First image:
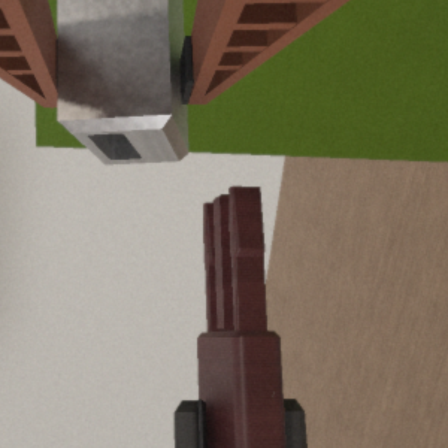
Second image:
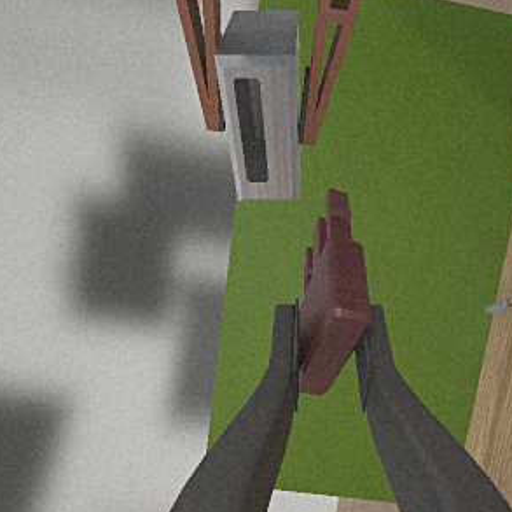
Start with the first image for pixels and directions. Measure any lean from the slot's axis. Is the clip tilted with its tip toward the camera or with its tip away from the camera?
It's tilted 2° with its tip away from the camera.
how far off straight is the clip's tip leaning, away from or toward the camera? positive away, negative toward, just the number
+2°
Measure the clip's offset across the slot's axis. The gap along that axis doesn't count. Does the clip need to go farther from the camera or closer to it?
Closer to the camera, by 18.9 mm.
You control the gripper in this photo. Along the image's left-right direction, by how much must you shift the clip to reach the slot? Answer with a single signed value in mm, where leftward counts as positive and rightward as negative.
+19.3 mm
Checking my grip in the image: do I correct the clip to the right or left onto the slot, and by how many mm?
Left, 19.3 mm
